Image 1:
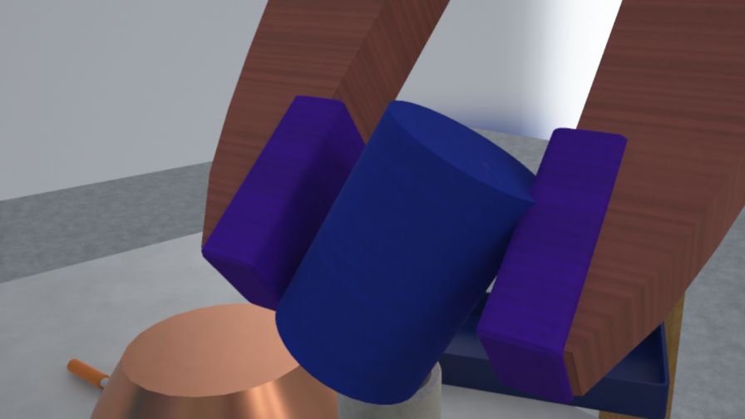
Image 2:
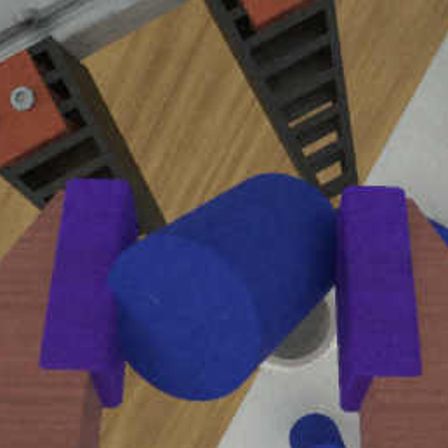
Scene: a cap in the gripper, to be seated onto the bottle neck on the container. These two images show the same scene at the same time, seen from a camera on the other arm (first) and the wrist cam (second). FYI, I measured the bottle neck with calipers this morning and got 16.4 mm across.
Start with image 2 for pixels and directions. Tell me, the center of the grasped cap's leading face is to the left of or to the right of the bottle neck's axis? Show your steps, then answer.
Leading end at (280, 240), bottle neck at (290, 319)
Gap along the axis ≈ 14.2 mm
Pushed straight on, it lands at (276, 233)
Its miss has a component of 13.7 px left
Scale that way ≈ 6.03 px/mm
Offset = 13.7 / 6.03 = 2.3 mm
Answer: Left
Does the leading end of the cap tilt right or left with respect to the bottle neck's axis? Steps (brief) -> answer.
Leading end at (280, 240)
20 mm back along its center line: (218, 289)
If it were straight, that would be at (287, 254)
The difference has a component of 69.1 px left
At about 7.97 px/mm, that's 69.1 / 7.97 = 8.7 mm
Its rear end leans asin(8.7 / 20) = 26° that way, so its leading end points right
Answer: Right
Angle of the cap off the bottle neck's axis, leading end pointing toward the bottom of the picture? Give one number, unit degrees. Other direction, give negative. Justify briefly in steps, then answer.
Leading end at (280, 240)
20 mm back along its center line: (218, 289)
If it were straight, that would be at (287, 254)
The difference has a component of 37.5 px toward the bottom of the picture
At about 7.93 px/mm, that's 37.5 / 7.93 = 4.7 mm
Its rear end leans asin(4.7 / 20) = 14° that way, so its leading end points toward the top of the picture
Answer: -14
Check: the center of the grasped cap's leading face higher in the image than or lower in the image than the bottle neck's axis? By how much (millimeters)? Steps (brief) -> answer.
Leading end at (280, 240), bottle neck at (290, 319)
Gap along the axis ≈ 14.2 mm
Pushed straight on, it lands at (276, 233)
Its miss has a component of 86.4 px toward the top of the picture
Scale that way ≈ 6.0 px/mm
Offset = 86.4 / 6.0 = 14.4 mm
Answer: Higher, 14.4 mm
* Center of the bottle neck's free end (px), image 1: (388, 369)
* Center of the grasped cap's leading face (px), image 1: (348, 344)
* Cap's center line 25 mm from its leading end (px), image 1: (447, 184)
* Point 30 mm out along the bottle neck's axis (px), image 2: (303, 361)
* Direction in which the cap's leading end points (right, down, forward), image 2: [0.42, -0.29, 0.86]
